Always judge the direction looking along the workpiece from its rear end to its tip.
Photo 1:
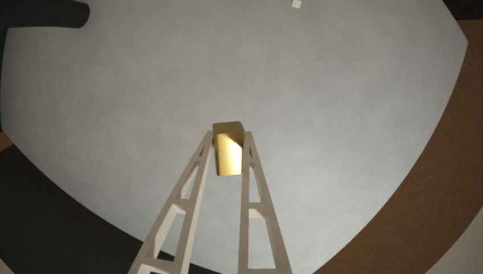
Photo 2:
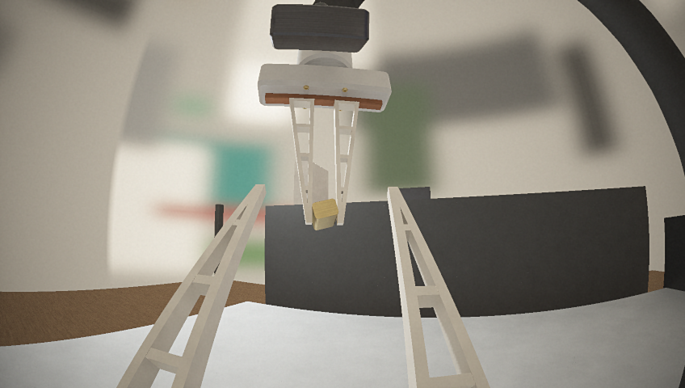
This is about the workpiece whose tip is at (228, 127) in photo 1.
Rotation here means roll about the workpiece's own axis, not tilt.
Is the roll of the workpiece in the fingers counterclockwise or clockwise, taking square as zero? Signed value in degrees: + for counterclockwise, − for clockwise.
-15
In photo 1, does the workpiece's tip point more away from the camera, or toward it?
toward
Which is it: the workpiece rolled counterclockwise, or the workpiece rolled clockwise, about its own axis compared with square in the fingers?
clockwise
